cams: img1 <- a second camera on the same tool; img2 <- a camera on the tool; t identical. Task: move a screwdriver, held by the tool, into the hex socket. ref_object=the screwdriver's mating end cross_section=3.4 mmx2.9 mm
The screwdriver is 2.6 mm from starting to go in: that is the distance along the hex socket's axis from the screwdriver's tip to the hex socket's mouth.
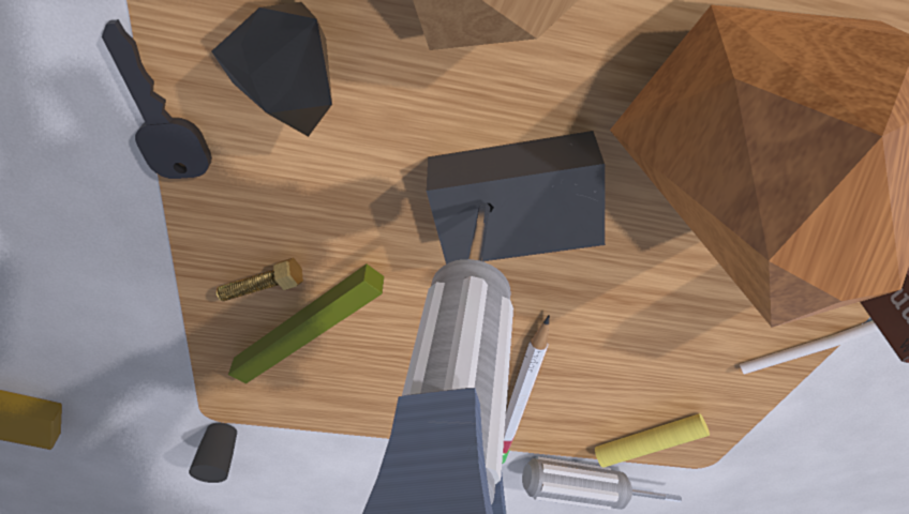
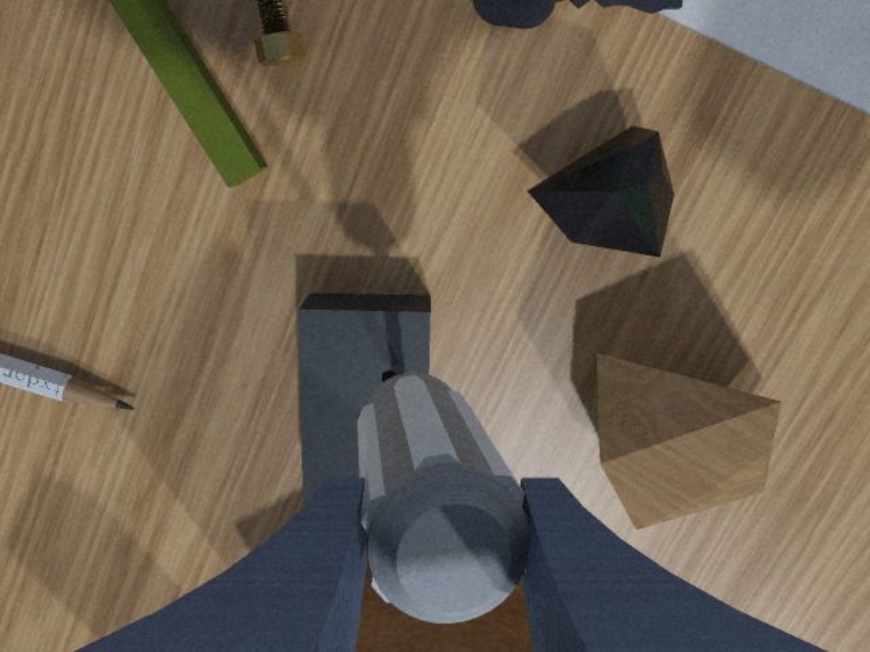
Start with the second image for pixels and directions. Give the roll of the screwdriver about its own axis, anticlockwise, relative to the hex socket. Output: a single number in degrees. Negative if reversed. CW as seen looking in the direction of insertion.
1.4
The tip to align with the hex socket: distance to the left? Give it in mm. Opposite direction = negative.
2.4
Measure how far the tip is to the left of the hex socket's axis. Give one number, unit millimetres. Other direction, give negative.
-2.4
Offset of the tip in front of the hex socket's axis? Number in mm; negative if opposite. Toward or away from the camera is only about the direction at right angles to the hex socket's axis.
0.9
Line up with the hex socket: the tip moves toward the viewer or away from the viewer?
Away
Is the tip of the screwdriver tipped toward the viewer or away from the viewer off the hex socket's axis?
Away
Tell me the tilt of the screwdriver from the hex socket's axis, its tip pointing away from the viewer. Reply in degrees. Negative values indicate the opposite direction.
7.5
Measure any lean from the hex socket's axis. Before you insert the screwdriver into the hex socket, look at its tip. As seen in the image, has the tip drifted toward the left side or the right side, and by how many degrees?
The left side, 5.3 degrees
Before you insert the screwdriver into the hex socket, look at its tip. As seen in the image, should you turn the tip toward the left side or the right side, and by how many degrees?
The right side, 5.3 degrees
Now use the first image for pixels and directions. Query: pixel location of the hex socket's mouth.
[487, 208]
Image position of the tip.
[484, 207]
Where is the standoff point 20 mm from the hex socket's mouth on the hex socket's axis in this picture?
[490, 255]
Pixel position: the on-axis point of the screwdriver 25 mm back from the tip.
[475, 261]
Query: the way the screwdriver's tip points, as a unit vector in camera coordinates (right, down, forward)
[0.13, -0.61, 0.78]
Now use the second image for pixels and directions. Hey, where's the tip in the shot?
[399, 379]
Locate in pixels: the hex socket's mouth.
[389, 377]
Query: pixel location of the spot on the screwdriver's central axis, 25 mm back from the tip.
[408, 407]
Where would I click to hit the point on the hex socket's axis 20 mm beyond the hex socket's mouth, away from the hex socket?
[384, 409]
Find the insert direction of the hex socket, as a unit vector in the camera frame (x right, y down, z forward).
[0.00, -0.25, 0.97]
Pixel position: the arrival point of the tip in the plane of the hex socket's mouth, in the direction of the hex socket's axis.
[400, 375]
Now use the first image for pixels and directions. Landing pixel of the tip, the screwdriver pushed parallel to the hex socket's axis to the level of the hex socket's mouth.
[483, 201]
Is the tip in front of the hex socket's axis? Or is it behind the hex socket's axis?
In front
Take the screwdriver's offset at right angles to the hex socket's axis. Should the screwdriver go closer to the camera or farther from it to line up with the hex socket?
Farther
